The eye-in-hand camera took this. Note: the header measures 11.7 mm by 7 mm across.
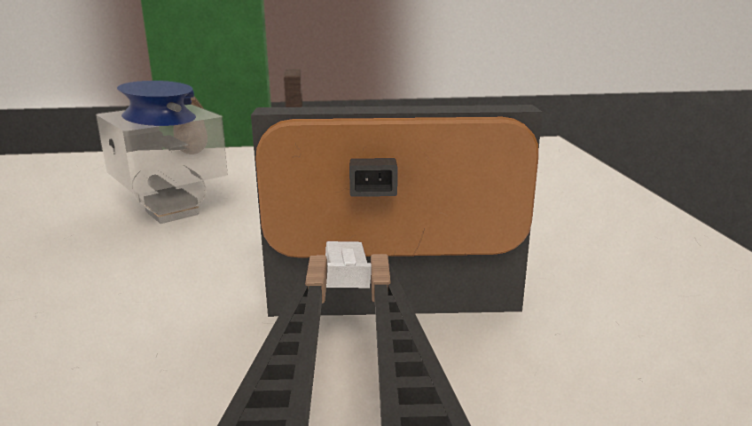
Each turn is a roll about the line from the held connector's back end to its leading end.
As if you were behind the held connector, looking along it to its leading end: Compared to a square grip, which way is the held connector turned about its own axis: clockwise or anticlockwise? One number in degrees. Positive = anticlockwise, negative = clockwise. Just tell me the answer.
-6
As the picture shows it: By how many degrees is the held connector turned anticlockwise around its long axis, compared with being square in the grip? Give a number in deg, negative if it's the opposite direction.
-6
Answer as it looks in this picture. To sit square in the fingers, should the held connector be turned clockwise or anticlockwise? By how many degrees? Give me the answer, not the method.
anticlockwise, 6 deg
